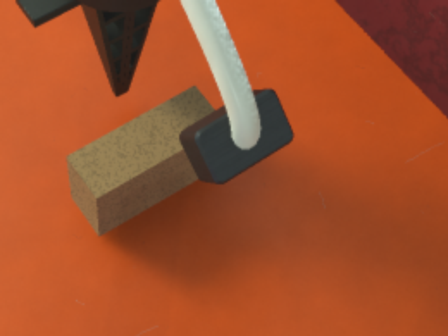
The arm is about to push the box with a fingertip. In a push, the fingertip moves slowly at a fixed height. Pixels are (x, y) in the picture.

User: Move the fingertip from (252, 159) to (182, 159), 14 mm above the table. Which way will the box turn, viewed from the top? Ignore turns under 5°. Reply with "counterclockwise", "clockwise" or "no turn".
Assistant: counterclockwise
